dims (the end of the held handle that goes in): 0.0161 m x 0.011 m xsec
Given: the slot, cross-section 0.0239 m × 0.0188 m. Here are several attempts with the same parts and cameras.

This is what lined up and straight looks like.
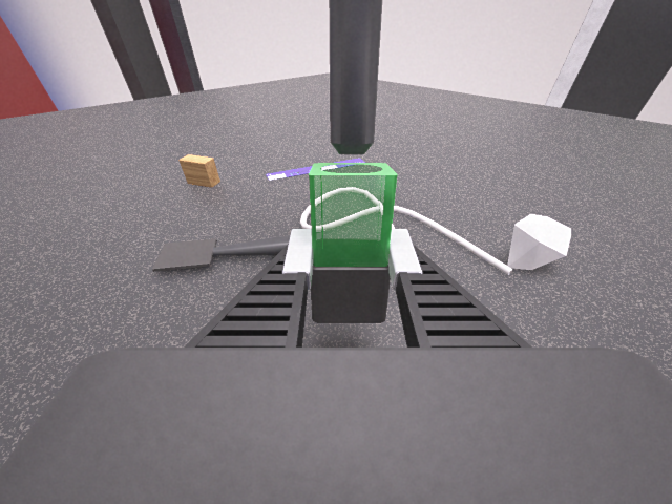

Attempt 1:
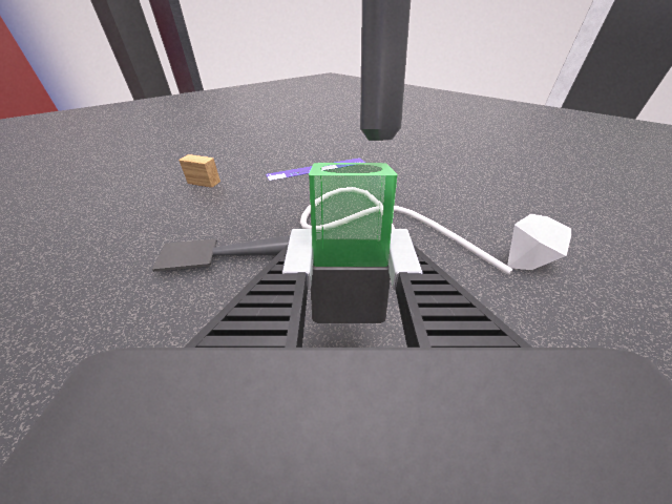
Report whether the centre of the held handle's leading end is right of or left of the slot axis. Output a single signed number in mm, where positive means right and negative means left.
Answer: +10

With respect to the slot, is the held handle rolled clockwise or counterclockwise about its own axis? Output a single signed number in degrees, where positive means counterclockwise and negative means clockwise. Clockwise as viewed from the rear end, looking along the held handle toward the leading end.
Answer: +24

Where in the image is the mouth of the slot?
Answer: (351, 168)

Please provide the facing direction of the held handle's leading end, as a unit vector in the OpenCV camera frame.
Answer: [0.03, 0.90, 0.45]
